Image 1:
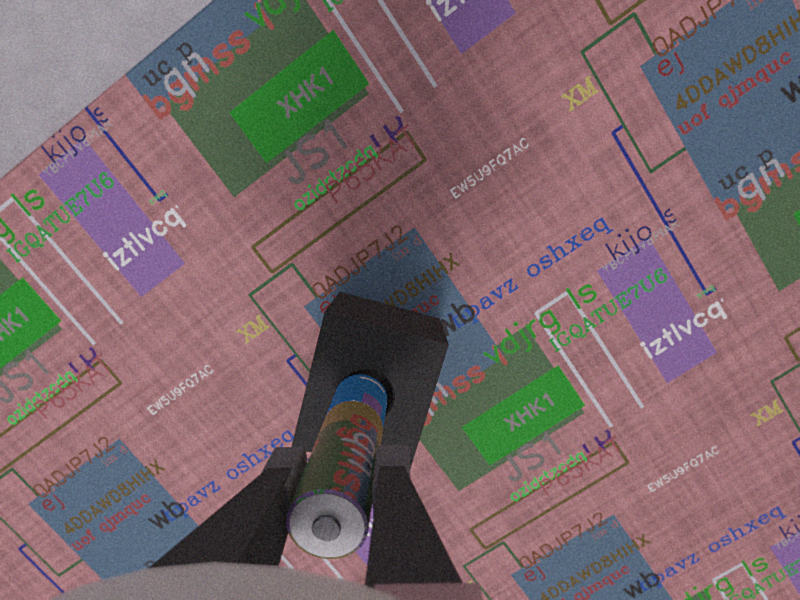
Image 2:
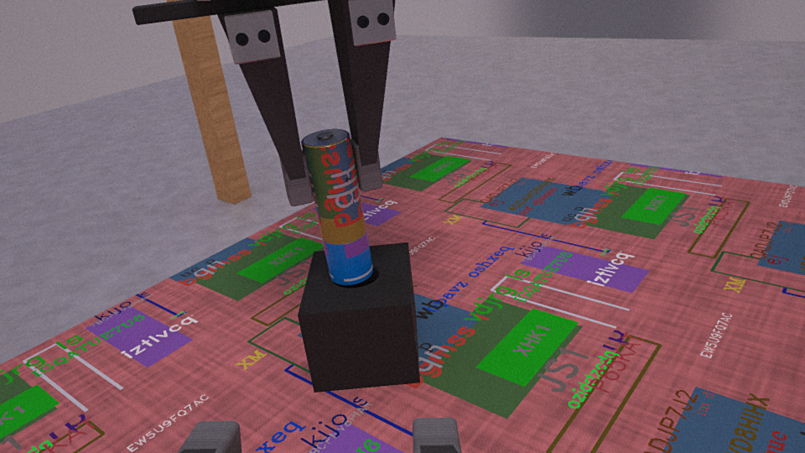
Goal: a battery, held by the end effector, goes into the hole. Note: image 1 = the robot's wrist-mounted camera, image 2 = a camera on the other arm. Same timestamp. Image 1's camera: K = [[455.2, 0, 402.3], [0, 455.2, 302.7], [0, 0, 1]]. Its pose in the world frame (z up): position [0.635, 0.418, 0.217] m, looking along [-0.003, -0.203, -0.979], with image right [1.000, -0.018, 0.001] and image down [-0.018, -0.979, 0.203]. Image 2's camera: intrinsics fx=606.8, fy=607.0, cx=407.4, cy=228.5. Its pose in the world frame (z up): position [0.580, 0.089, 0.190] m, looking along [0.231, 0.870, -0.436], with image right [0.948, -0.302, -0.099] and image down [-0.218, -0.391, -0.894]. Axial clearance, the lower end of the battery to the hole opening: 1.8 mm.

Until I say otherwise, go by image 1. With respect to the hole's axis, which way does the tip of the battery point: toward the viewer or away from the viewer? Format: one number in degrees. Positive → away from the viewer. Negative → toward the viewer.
-4
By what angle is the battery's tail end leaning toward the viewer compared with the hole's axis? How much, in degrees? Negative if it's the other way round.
-4
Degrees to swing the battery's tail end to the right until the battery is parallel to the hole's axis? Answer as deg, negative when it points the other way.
1
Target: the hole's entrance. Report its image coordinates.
(366, 396)
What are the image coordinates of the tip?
(361, 398)
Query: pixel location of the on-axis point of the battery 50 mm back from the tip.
(340, 476)
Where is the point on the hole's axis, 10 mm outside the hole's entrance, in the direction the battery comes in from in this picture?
(364, 406)
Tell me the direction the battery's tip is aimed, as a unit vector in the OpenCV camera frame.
[0.03, -0.26, 0.97]
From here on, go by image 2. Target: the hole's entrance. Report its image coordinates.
(356, 275)
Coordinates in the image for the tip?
(351, 273)
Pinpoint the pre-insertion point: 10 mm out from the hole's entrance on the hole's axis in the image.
(353, 257)
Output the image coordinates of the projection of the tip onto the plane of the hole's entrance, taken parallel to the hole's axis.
(352, 276)
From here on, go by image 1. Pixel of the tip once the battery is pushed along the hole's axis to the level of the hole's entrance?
(361, 396)
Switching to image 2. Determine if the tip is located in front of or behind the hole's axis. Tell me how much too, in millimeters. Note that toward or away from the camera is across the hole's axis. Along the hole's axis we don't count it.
0 mm
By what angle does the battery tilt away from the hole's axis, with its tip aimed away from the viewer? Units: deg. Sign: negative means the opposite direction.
3
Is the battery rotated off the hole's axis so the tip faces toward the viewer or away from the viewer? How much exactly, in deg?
Away, 3 degrees
